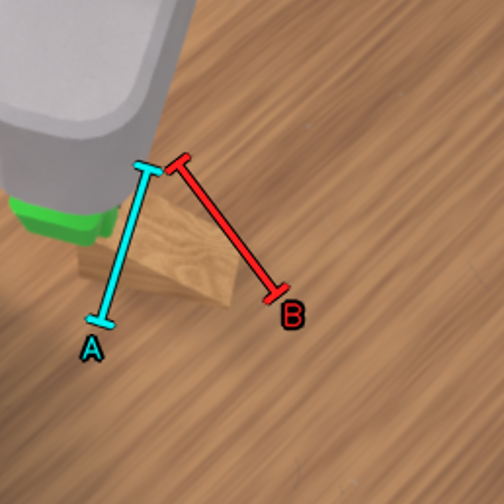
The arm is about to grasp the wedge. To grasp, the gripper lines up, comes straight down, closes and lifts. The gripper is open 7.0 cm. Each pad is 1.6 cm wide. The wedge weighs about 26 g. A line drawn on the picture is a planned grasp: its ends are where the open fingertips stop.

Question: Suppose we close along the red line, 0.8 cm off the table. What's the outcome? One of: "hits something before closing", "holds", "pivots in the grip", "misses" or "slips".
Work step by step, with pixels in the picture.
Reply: Open fingertips: (177, 163) and (276, 293)
Way in: clear.
The fingers overlap it by 0.6 cm from their tips.
They meet a corner or a slope.
That's too steep for friction to hold.
Answer: slips
